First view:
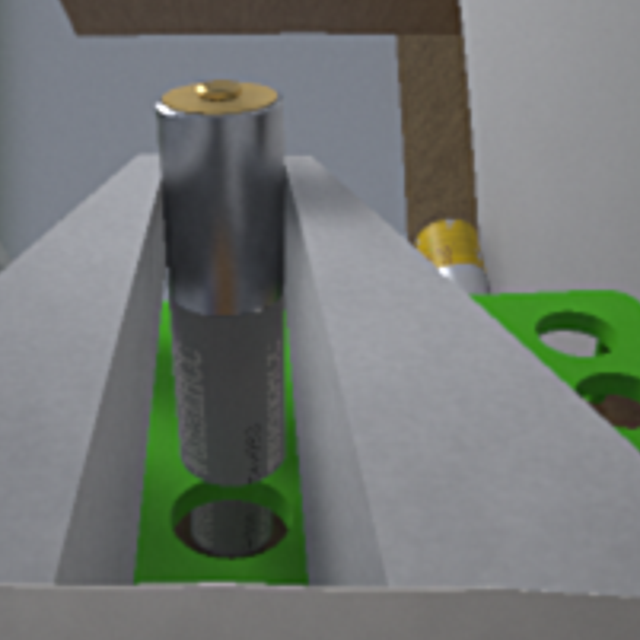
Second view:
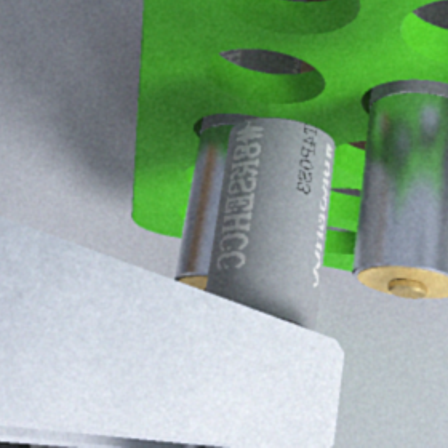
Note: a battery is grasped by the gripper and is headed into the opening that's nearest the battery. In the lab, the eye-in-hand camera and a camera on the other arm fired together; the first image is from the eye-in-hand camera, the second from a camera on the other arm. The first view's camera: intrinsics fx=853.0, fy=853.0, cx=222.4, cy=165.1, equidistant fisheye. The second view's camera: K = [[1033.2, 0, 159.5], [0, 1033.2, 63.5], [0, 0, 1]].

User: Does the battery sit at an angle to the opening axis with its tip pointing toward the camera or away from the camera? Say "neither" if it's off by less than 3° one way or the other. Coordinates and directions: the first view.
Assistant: neither
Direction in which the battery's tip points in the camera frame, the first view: [0.03, 0.94, 0.34]
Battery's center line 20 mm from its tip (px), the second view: (263, 280)
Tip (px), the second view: (282, 138)
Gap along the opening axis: 8.4 mm
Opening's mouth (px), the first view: (231, 515)

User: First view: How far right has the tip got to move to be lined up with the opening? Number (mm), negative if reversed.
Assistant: -0.3
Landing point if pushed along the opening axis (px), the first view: (233, 498)
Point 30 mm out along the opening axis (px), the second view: (231, 287)
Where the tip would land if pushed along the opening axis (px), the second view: (290, 83)
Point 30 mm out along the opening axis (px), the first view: (229, 335)
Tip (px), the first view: (232, 453)

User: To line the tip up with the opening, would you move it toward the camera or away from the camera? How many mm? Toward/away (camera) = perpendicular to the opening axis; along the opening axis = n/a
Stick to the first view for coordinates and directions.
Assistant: Toward, 3.7 mm

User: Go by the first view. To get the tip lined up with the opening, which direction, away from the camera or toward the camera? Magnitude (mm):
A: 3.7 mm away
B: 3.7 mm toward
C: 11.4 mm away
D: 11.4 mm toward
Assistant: B
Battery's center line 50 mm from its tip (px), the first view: (219, 96)
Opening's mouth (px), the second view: (264, 77)
